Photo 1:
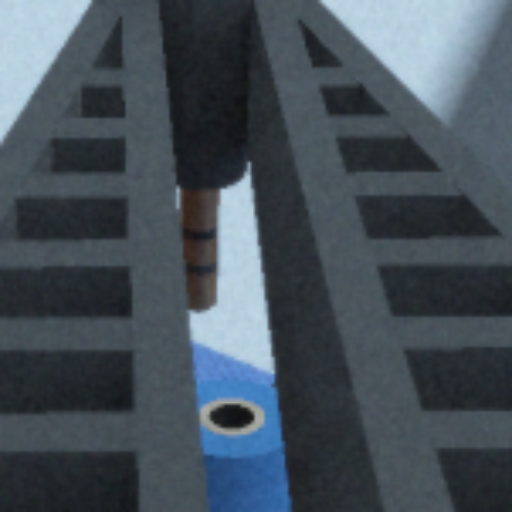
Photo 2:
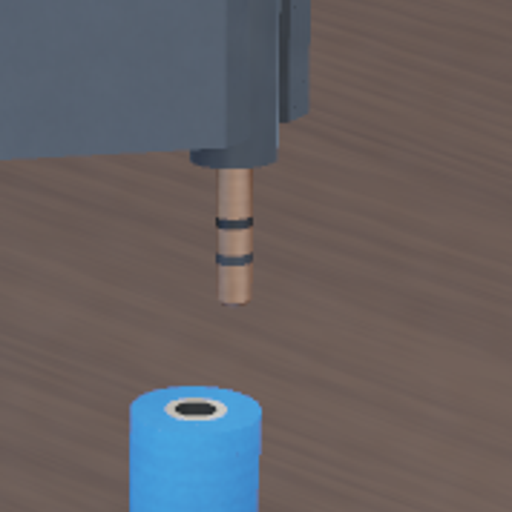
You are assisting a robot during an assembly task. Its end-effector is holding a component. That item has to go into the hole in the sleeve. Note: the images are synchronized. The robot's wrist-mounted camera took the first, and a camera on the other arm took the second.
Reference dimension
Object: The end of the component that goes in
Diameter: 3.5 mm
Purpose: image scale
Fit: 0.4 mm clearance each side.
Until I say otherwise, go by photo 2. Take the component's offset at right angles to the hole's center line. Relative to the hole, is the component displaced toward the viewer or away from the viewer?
Away from the viewer
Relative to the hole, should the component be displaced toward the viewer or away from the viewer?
Toward the viewer
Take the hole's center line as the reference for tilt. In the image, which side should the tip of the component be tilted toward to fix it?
Left
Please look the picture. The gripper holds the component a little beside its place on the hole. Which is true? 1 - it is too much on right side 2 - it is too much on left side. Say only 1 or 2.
1
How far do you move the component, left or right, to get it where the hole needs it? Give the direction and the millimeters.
3.4 mm left
